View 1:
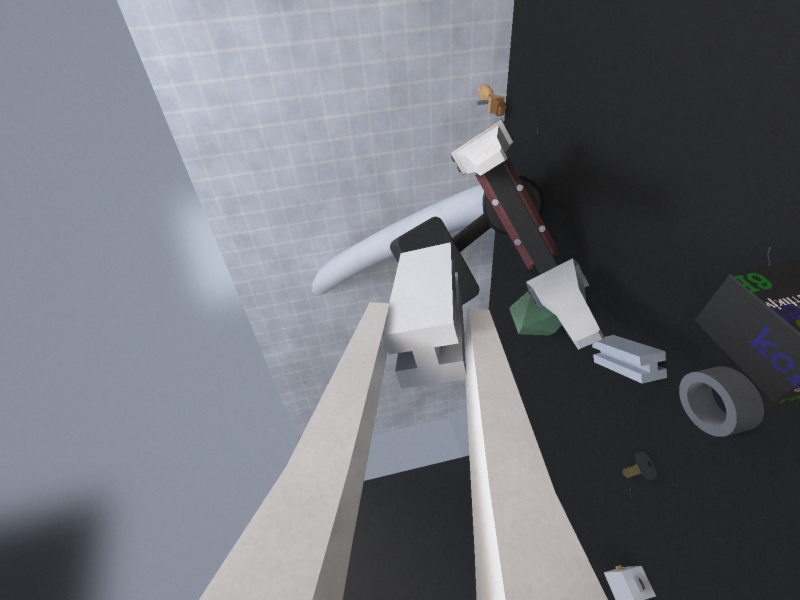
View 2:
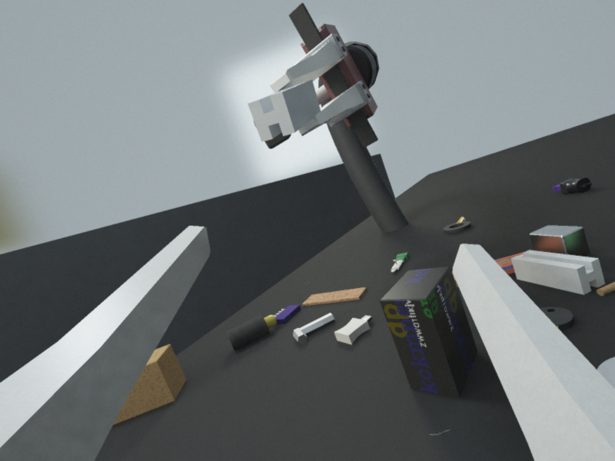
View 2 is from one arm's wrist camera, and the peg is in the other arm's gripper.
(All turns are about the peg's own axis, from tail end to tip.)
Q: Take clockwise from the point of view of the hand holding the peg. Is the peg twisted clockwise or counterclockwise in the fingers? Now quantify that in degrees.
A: counterclockwise, 17 deg

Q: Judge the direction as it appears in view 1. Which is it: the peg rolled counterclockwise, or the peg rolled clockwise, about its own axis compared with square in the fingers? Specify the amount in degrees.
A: counterclockwise, 17 deg

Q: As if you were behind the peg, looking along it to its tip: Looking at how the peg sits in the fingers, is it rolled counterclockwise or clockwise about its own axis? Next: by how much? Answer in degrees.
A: counterclockwise, 17 deg

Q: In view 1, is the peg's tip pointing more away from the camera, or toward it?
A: away

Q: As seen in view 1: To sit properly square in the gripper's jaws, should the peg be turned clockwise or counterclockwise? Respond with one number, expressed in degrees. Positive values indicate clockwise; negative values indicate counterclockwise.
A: +17
